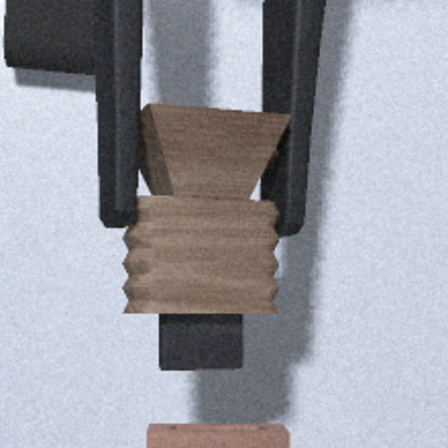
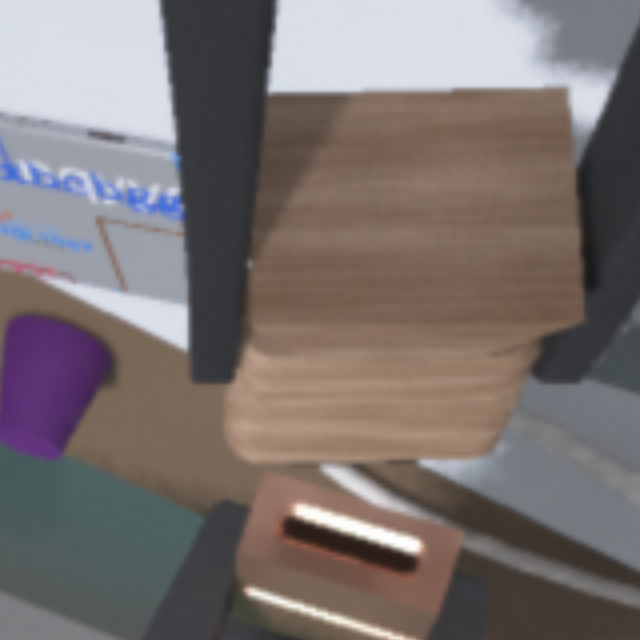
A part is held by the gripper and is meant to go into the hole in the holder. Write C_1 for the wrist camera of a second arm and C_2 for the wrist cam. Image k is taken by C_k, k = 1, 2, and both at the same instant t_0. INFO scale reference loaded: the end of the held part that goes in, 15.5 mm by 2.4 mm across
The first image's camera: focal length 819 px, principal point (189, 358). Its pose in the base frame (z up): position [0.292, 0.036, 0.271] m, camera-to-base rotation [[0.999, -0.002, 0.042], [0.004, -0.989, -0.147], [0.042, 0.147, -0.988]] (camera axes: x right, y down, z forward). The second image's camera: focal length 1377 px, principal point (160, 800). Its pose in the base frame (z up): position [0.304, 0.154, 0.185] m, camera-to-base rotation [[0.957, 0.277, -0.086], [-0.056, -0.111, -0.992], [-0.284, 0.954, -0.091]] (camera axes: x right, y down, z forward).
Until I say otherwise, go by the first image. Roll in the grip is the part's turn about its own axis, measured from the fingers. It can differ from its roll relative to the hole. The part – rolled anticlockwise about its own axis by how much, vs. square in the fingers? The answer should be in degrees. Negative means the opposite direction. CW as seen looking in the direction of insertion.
0
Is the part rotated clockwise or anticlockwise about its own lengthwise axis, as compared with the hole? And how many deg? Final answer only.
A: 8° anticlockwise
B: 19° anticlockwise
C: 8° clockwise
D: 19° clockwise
B
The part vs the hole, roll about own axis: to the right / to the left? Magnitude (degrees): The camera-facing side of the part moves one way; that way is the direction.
Right, 19°
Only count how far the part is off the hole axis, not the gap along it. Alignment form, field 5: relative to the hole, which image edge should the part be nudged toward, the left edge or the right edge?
Right edge
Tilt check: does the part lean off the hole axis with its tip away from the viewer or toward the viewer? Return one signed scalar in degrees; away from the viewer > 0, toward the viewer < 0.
0
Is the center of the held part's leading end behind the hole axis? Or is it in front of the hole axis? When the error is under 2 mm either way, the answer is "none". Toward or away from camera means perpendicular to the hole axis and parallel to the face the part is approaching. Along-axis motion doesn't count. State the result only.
Behind
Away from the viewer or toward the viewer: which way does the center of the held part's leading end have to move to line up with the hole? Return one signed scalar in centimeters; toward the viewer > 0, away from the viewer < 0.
0.5
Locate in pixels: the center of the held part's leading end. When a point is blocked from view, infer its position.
(201, 369)
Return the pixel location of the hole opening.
(217, 427)
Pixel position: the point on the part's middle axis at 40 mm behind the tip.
(201, 135)
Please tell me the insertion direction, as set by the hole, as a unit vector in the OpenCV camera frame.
[0.00, 1.00, 0.06]
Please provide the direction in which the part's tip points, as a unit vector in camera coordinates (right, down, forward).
[0.00, 1.00, 0.06]
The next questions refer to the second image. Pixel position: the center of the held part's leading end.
(352, 454)
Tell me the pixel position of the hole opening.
(350, 541)
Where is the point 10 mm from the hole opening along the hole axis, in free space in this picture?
(360, 505)
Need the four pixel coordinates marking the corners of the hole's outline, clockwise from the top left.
(287, 508), (422, 550), (414, 575), (279, 532)
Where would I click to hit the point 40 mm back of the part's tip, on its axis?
(408, 223)
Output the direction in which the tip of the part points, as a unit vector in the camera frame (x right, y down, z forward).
[0.03, 0.20, 0.98]
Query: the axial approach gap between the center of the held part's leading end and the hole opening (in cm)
0.9 cm
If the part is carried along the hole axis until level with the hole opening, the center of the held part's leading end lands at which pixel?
(343, 491)
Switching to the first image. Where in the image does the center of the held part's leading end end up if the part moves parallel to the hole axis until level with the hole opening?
(201, 423)
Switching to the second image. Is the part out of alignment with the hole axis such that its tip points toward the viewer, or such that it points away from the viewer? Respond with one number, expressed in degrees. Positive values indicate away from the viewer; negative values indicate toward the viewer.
0
